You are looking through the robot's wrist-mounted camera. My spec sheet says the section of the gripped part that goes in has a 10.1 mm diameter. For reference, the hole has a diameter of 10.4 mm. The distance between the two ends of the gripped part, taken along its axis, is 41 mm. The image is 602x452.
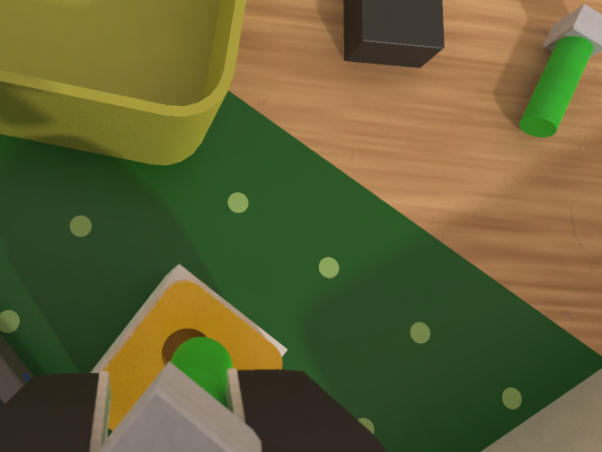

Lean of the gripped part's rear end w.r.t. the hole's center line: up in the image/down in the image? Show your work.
Tip at (201, 367)
30 mm back along its center line: (180, 436)
If it were straight, that would be at (218, 420)
The difference has a component of 16.4 px down in the image
At about 9.01 px/mm, that's 16.4 / 9.01 = 1.8 mm
Its rear end leans asin(1.8 / 30) = 3° that way, so its tip points up in the image
=> down

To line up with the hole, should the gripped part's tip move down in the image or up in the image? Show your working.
Tip at (201, 367), hole at (187, 354)
Gap along the axis ≈ 19.9 mm
Pushed straight in, it lands at (195, 347)
Its miss has a component of 7.0 px up in the image
Scale that way ≈ 5.04 px/mm
Offset = 7.0 / 5.04 = 1.4 mm
=> down

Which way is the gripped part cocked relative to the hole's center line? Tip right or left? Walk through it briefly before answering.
Tip at (201, 367)
30 mm back along its center line: (180, 436)
If it were straight, that would be at (218, 420)
The difference has a component of 38.0 px left
At about 8.9 px/mm, that's 38.0 / 8.9 = 4.3 mm
Its rear end leans asin(4.3 / 30) = 8° that way, so its tip points right
=> right
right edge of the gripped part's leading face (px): (232, 368)
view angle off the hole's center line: 10 deg
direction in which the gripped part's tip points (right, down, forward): [0.14, -0.02, 0.99]
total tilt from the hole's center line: 9 deg
